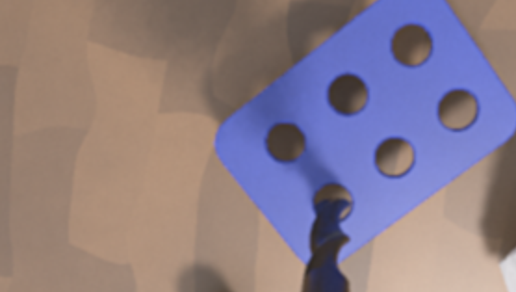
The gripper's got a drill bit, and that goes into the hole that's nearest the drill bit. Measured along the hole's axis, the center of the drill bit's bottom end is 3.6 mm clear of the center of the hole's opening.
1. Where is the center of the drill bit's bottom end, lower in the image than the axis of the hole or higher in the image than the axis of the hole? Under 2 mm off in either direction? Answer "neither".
neither

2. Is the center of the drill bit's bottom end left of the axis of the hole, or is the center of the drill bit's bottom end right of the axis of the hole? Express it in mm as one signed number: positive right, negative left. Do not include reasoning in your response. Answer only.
-0.1

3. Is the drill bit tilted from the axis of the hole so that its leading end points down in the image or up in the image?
up

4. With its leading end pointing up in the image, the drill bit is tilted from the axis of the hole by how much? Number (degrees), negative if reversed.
7.3

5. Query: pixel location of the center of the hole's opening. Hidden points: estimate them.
[332, 203]

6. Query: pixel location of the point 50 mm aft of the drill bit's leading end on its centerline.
[327, 274]

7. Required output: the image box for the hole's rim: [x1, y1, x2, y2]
[313, 184, 352, 222]

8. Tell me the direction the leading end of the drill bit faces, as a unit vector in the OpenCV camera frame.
[0.02, -0.38, 0.92]

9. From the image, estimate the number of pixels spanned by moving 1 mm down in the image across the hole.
3.2

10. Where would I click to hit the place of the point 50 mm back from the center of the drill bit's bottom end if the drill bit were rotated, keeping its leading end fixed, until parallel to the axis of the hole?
[329, 249]

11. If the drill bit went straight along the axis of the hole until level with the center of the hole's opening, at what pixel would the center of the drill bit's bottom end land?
[332, 203]

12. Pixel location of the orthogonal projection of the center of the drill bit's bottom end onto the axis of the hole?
[332, 206]
